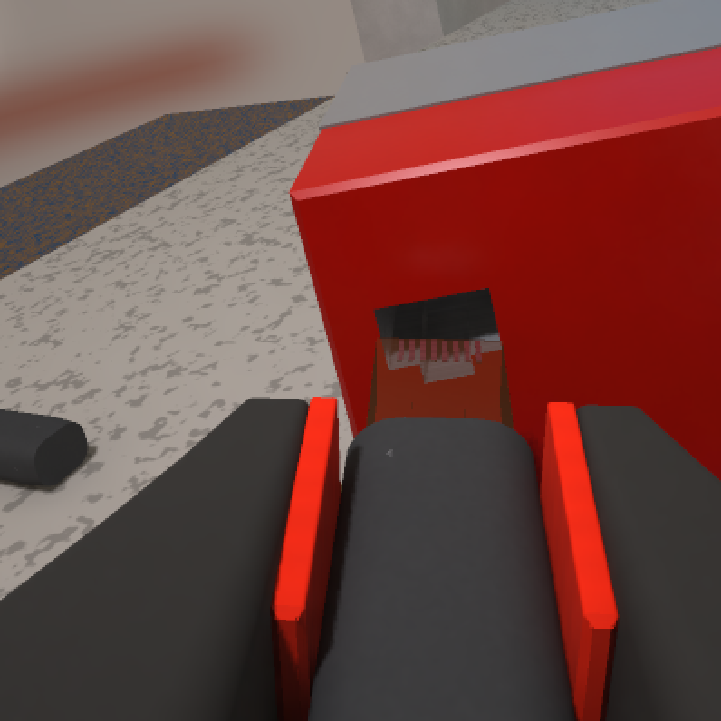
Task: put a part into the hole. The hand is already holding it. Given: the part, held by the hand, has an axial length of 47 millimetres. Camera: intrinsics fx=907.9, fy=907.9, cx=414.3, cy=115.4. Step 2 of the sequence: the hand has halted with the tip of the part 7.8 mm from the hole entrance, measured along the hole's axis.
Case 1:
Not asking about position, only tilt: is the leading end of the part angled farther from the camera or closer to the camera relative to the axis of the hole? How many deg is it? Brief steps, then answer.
Leading end at (438, 368)
30 mm back along its center line: (440, 638)
If it were straight, that would be at (435, 616)
The difference has a component of 22.2 px farther from the camera
At about 13.54 px/mm, that's 22.2 / 13.54 = 1.6 mm
Its rear end leans asin(1.6 / 30) = 3° that way, so its leading end points closer to the camera
Answer: Closer, 3°
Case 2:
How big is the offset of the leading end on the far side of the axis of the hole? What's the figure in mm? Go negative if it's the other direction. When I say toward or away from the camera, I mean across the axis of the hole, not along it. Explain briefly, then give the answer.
Leading end at (438, 368), hole at (438, 329)
Gap along the axis ≈ 7.8 mm
Pushed straight in, it lands at (439, 330)
Its miss has a component of 0.5 px farther from the camera
Scale that way ≈ 8.97 px/mm
Offset = 0.5 / 8.97 = 0.1 mm
Answer: +0.1
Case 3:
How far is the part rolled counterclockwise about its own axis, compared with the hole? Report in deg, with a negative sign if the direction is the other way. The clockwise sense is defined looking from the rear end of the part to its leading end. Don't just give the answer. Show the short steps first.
Across its leading end, its midline runs from (376, 367) to (500, 370)
Matched to the hole, that would run from (378, 379) to (499, 357)
So it's rolled about 13° clockwise
Answer: -13
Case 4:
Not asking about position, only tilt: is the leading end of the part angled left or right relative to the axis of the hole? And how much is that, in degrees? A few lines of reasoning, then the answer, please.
Leading end at (438, 368)
30 mm back along its center line: (440, 638)
If it were straight, that would be at (435, 616)
The difference has a component of 5.7 px right
At about 16.19 px/mm, that's 5.7 / 16.19 = 0.4 mm
Its rear end leans asin(0.4 / 30) = 1° that way, so its leading end points left
Answer: Left, 1°
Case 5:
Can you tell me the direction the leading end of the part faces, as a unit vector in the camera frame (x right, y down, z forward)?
[0.02, -0.29, 0.96]
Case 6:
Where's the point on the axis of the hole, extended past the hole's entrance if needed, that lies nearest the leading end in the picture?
(437, 368)
